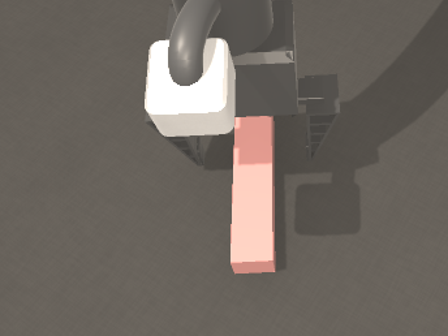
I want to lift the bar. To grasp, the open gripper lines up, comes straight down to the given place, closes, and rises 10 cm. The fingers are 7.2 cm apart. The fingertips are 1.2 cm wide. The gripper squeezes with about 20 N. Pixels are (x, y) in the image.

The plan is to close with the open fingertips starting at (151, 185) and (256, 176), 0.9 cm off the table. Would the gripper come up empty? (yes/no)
yes
